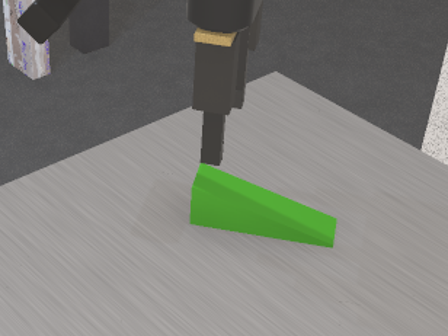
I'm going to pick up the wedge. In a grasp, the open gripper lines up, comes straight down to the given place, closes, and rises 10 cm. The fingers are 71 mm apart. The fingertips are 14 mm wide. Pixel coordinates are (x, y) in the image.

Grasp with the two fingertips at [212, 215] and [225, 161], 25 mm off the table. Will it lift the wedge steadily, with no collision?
Yes.
